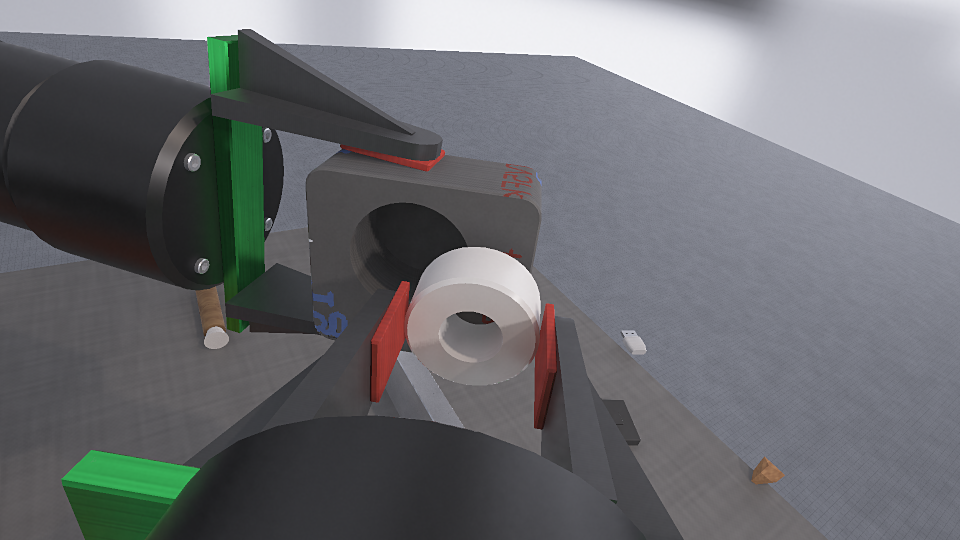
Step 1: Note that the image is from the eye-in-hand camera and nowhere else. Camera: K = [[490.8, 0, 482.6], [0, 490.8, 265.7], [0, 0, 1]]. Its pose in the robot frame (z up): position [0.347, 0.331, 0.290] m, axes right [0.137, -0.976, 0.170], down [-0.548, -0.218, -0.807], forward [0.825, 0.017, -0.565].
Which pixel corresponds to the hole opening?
[409, 260]
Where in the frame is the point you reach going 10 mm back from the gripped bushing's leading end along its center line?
[473, 323]
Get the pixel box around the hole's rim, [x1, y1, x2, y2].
[350, 202, 470, 311]
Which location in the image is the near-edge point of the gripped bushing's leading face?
[498, 251]
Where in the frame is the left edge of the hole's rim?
[351, 239]
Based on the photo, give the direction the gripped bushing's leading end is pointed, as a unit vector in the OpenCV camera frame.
[0.11, -0.51, 0.86]
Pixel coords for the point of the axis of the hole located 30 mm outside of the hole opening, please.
[378, 321]
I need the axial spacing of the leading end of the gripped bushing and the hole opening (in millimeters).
5
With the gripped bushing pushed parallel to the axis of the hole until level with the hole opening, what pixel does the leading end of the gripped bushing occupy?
[480, 291]
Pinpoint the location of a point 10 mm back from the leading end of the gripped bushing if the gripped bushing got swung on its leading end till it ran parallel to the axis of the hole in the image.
[473, 321]
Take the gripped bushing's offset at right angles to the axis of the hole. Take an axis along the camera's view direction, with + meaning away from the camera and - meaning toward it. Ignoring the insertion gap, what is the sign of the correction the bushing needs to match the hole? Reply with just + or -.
-
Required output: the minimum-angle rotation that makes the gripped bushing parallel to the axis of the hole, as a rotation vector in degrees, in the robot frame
[0, 3, 0]
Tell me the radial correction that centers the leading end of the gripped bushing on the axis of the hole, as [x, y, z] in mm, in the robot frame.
[0.2, 21.0, 5.2]
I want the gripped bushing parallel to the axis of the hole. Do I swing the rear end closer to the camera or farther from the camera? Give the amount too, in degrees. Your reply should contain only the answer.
2 degrees closer
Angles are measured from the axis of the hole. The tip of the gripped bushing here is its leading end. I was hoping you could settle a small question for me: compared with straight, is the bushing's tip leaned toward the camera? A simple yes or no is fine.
Yes
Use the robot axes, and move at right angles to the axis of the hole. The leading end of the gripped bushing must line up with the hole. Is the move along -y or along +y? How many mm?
21 mm +y
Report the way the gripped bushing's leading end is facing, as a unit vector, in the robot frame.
[1.00, 0.02, -0.06]
